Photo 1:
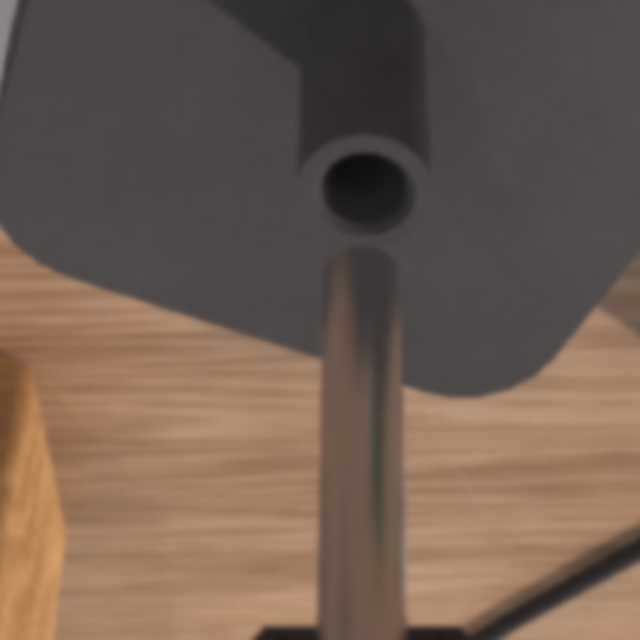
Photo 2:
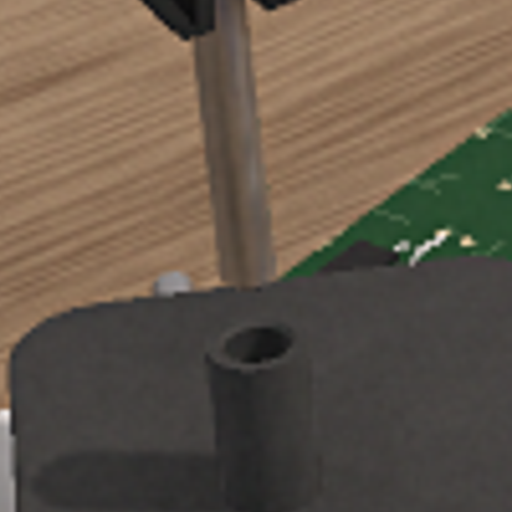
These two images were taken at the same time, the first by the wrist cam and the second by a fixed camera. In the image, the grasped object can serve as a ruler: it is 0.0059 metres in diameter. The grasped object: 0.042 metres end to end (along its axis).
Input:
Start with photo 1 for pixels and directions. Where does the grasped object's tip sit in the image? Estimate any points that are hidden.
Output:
(361, 269)

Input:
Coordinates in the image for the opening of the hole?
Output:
(364, 194)

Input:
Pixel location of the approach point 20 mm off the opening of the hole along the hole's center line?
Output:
(364, 389)

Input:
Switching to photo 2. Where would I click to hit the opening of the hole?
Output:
(256, 340)

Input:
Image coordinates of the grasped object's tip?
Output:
(248, 278)

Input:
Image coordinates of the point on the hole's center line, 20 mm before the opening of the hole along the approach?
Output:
(237, 174)

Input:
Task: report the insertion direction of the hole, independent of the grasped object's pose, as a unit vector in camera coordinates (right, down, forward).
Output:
[0.07, 0.87, 0.48]

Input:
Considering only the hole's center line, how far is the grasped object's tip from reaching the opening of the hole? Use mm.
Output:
8 mm

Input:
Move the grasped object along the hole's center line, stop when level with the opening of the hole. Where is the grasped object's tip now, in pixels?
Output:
(256, 343)

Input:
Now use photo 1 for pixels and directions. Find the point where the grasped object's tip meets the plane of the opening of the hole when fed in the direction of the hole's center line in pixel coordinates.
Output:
(361, 198)

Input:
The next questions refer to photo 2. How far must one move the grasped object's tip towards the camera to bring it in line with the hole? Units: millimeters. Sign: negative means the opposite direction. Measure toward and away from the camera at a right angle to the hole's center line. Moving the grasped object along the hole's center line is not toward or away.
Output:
0
